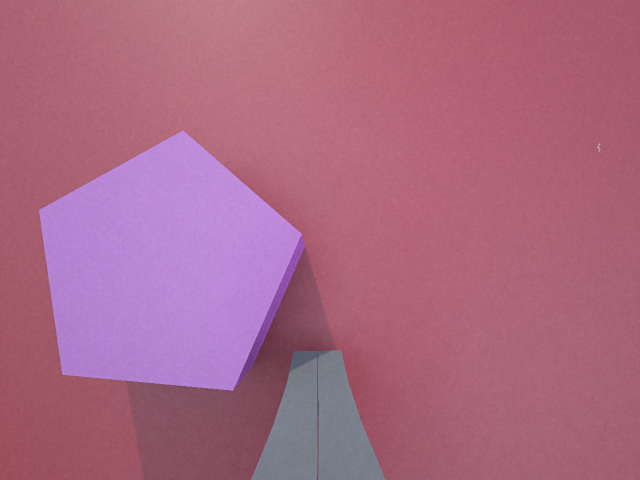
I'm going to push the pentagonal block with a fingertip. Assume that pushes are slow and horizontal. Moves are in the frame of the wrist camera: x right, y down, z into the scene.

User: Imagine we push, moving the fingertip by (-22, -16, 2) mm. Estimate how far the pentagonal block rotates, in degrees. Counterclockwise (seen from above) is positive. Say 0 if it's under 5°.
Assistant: 0
